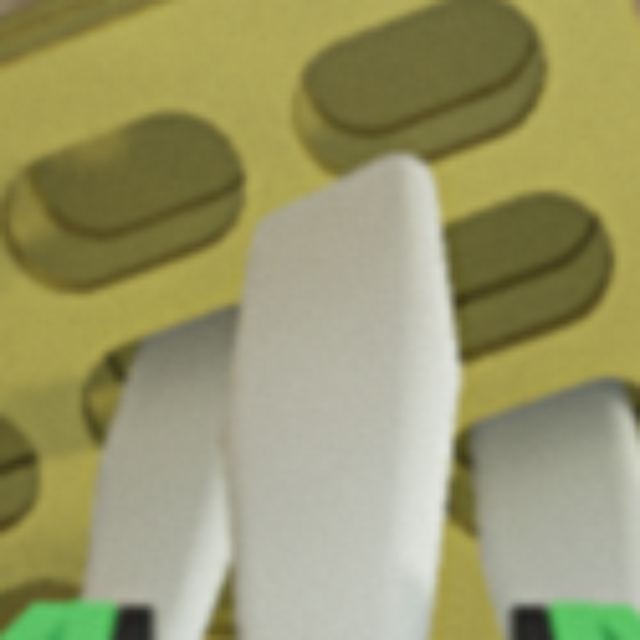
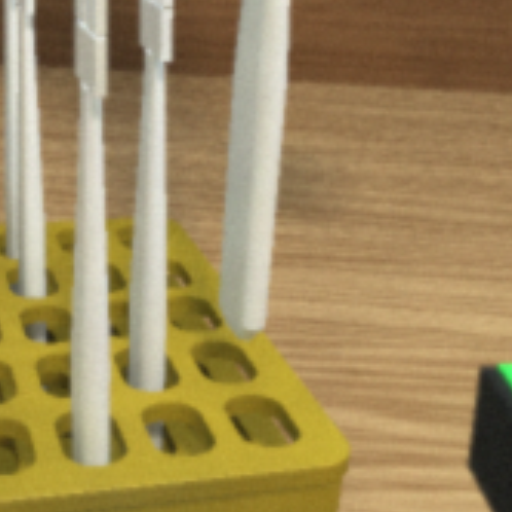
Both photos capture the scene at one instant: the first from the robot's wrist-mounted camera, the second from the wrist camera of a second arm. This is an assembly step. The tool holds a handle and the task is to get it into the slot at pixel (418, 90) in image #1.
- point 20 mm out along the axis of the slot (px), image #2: [268, 336]
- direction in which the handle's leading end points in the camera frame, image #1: [0.01, -0.41, 0.91]
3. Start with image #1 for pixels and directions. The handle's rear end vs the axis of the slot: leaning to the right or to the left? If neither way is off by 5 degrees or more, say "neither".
neither
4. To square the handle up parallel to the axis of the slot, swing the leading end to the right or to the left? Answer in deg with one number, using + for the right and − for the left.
1
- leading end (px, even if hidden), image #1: [342, 207]
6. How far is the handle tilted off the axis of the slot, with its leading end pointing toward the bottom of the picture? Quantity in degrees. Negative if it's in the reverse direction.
0
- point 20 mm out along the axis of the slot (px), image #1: [419, 139]
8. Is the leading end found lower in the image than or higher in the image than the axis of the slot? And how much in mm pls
lower, 6 mm
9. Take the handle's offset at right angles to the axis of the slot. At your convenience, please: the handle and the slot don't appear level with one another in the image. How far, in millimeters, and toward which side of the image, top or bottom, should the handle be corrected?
Toward the top, 6 mm
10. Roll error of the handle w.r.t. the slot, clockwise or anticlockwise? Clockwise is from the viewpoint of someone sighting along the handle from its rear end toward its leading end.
anticlockwise
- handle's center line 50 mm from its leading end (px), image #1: [339, 391]
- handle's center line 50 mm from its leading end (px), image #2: [258, 99]
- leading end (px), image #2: [240, 330]
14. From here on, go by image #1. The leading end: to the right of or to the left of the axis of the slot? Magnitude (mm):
left, 6 mm
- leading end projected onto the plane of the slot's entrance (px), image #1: [347, 158]
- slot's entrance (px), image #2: [261, 419]
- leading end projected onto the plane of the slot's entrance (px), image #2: [235, 403]
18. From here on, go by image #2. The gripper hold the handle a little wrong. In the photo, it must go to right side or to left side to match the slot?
Right side
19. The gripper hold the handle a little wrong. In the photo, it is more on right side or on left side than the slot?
Left side
